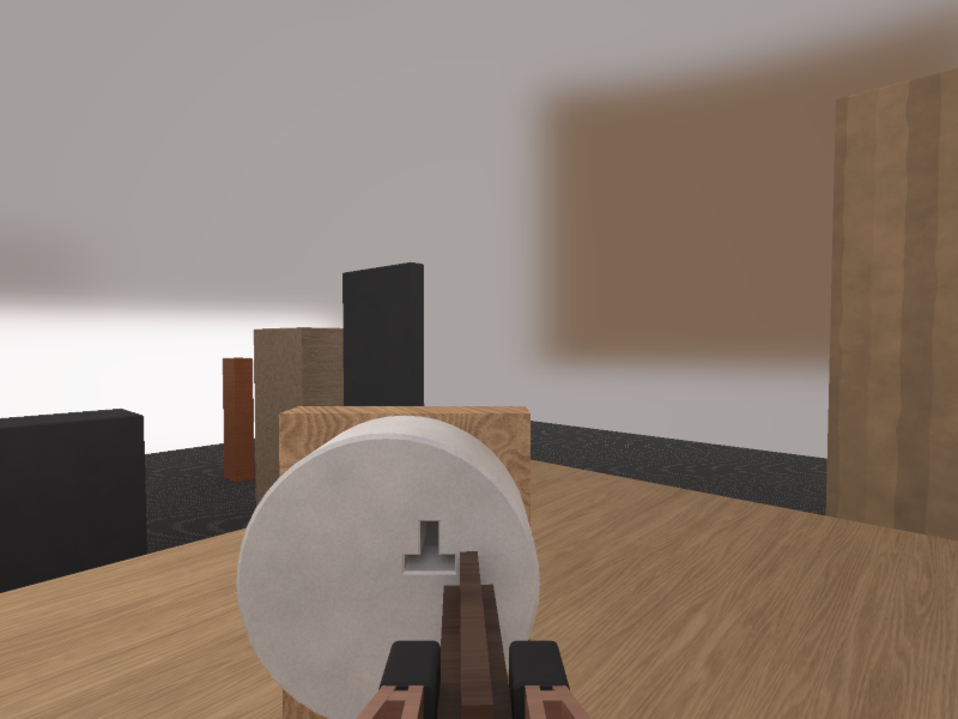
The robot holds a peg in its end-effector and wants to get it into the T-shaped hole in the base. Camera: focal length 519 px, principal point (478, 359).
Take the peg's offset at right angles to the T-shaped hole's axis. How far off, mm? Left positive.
-12.8 mm
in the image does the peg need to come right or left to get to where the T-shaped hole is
left
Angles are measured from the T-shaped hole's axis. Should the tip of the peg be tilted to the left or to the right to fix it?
The tip should be tilted to the right.
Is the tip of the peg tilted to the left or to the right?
The tip is tilted to the left.
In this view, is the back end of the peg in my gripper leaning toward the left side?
No
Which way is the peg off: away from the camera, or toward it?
away
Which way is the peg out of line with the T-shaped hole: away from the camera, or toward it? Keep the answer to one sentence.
It is out of line away from the camera.
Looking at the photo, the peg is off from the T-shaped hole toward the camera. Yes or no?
No
